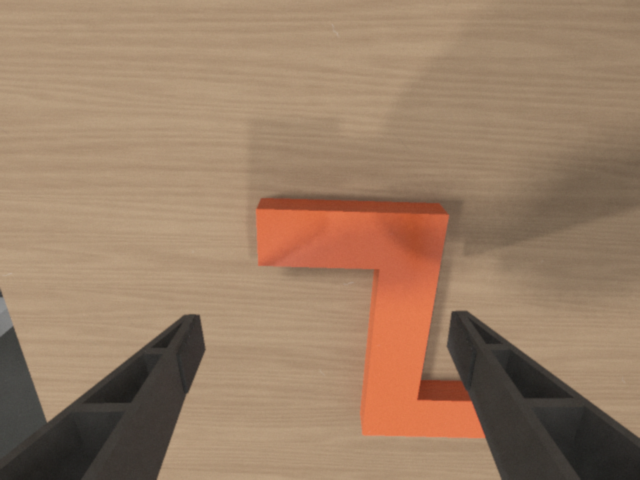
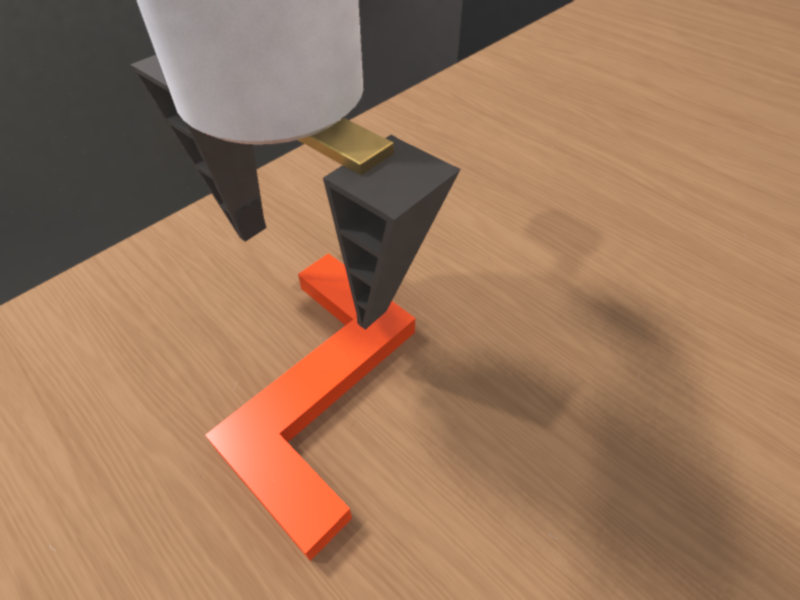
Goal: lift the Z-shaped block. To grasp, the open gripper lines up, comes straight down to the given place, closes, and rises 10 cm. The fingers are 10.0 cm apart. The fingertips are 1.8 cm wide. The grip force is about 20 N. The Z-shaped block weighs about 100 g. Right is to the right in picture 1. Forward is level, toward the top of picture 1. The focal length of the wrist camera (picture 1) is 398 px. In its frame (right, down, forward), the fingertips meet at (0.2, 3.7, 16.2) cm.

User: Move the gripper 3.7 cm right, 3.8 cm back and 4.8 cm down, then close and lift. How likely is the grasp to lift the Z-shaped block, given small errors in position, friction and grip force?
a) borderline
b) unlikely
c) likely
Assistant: c

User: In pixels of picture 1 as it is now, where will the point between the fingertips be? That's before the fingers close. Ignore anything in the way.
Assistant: (391, 334)

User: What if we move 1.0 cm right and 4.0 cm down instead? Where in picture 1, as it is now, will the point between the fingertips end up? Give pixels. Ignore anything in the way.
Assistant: (344, 280)

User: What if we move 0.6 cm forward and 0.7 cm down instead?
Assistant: (325, 309)

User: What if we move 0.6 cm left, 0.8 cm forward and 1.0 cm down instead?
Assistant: (310, 301)

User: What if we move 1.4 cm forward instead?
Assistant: (325, 302)

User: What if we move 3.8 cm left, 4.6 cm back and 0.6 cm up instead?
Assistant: (238, 422)

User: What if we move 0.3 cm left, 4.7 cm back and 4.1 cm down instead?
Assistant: (318, 354)

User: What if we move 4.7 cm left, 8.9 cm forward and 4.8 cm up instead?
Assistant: (101, 120)

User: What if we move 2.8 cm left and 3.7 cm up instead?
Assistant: (238, 400)
